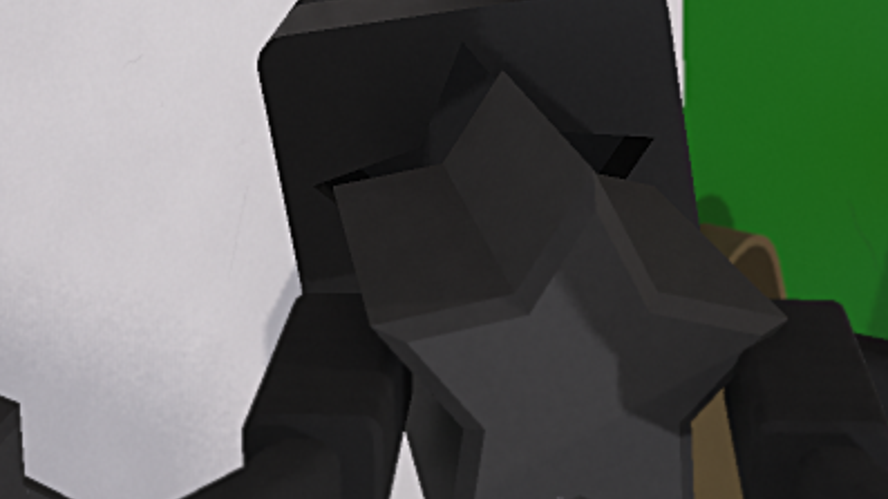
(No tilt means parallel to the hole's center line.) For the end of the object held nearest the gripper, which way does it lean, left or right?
right

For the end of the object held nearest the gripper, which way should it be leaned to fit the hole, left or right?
left

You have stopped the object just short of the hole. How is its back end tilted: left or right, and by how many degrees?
Right, 12°

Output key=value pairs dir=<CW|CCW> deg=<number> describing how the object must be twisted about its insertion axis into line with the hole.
dir=CCW deg=12

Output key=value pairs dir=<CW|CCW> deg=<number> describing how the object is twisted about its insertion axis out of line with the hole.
dir=CW deg=12

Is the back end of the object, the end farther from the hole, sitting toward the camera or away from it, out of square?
Toward the camera
